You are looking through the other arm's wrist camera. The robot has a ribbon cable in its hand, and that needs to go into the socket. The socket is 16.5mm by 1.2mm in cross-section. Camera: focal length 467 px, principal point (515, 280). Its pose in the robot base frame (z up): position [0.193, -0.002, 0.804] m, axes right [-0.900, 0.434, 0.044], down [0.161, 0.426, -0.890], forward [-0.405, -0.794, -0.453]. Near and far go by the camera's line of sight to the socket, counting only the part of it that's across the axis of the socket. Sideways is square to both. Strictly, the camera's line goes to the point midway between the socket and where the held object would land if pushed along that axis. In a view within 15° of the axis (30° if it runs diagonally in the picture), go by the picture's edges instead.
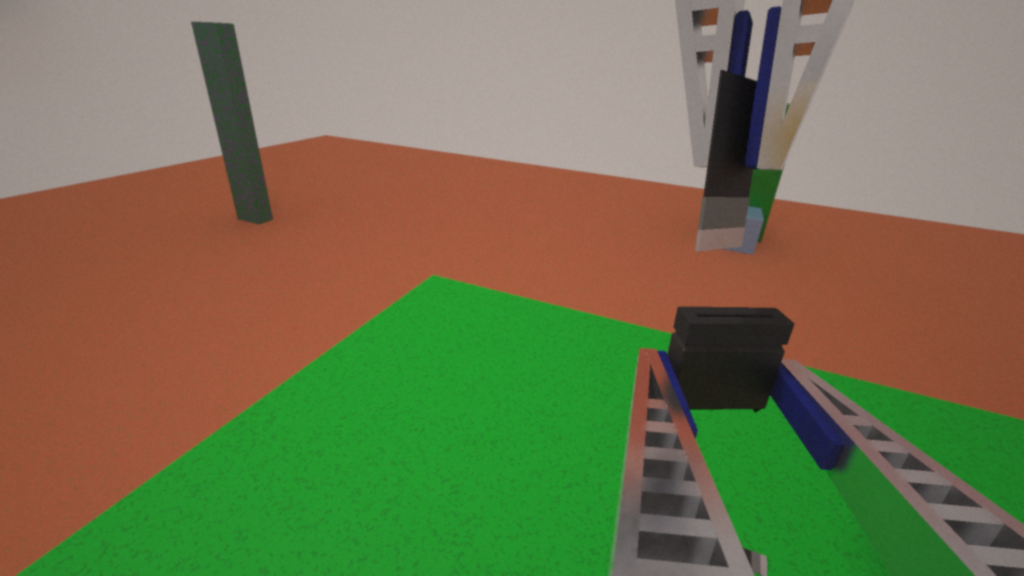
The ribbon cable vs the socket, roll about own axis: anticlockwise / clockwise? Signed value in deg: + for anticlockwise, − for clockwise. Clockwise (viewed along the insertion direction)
+34
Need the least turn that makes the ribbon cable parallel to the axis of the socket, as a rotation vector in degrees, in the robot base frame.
[-11, 5, 0]
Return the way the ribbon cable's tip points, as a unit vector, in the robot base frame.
[0.11, 0.22, -0.97]
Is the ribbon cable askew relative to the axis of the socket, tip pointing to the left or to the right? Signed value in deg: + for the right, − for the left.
+6
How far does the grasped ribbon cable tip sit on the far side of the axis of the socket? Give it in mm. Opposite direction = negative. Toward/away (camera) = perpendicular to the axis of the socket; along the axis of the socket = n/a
-3.8
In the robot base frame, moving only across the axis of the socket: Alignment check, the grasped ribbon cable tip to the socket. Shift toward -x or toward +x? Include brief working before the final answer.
Move to the right ≈ 5.9 mm, along [-0.60, 0.80, 0.01]
Move further from the camera ≈ 3.8 mm, along [-0.80, -0.59, -0.03]
x: 5.9 × -0.6 + 3.8 × -0.8 = -6.6 mm
=> -x
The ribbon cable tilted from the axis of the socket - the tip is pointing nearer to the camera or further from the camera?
nearer
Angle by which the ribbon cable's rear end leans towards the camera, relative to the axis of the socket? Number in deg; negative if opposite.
-11
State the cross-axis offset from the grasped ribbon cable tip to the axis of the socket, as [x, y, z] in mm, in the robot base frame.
[-6.6, 2.5, 0.0]
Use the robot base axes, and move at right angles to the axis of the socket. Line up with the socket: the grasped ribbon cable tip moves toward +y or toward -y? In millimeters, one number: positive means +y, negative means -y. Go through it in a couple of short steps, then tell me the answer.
Move to the right ≈ 5.9 mm, along [-0.60, 0.80, 0.01]
Move further from the camera ≈ 3.8 mm, along [-0.80, -0.59, -0.03]
y: 5.9 × 0.8 + 3.8 × -0.59 = 2.5 mm
=> +2.5
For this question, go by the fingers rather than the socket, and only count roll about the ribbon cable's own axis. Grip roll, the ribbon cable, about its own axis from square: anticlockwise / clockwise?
clockwise
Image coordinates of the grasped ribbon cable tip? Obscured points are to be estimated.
(719, 248)
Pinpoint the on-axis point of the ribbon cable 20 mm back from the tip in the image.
(735, 143)
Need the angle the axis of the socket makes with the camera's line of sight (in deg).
65°
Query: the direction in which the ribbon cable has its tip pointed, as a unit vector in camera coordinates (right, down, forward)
[-0.05, 0.97, 0.23]
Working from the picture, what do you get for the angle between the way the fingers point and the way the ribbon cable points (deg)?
0°
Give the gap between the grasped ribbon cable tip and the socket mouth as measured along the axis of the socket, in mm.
15.1 mm
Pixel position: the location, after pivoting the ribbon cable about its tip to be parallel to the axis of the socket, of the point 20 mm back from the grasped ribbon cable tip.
(745, 144)
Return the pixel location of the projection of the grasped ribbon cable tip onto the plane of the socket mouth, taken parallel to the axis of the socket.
(703, 315)
